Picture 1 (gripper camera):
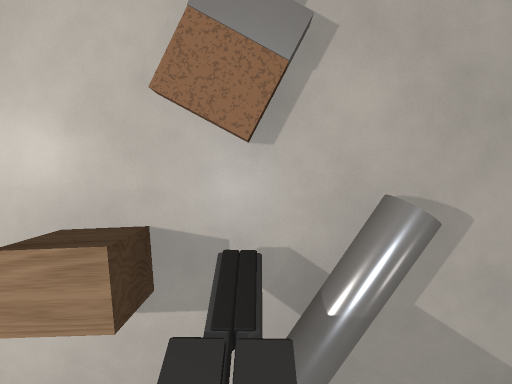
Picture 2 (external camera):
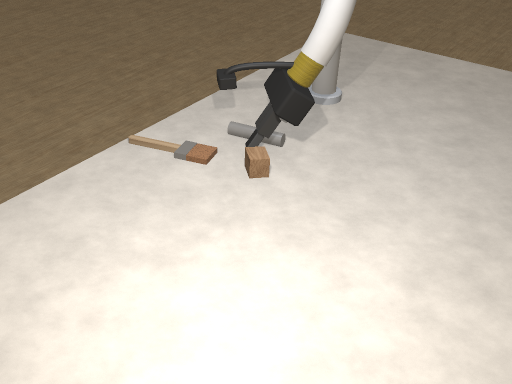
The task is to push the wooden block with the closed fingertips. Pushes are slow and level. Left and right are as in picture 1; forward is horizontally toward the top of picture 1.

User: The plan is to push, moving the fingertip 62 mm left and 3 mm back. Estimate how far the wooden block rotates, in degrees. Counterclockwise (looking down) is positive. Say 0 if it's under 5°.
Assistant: 0

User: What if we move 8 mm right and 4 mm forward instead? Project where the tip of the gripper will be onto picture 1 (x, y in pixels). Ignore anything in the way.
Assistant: (255, 253)
